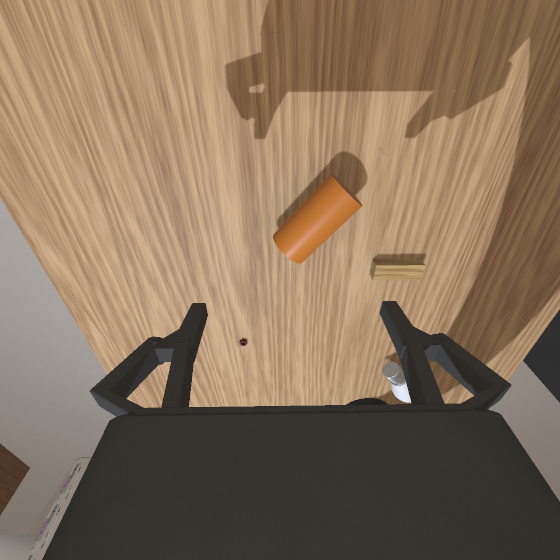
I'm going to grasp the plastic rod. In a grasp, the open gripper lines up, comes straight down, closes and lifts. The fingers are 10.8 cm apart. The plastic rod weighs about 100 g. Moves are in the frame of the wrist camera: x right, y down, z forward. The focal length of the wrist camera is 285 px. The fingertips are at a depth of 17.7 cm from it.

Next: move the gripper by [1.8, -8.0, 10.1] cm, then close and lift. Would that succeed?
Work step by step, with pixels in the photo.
Open fingertips: [251, 216] and [362, 215]
Their height above the table: 1.9 cm
Way in: clear.
The fingers overlap it by 2.3 cm from their tips.
Width at the pads: 5.3 cm
Once gripped, the pads press on it about 25° from head-on.
Weight: about 100 g
Center of mass: [315, 220], 0.7 cm horizontally from the middle of where it's gripped
The pads can hold that.
Answer: Yes

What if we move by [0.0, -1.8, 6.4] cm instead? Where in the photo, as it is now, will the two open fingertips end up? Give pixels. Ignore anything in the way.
[226, 279] and [354, 278]

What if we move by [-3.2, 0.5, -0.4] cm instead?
[153, 318] and [330, 316]
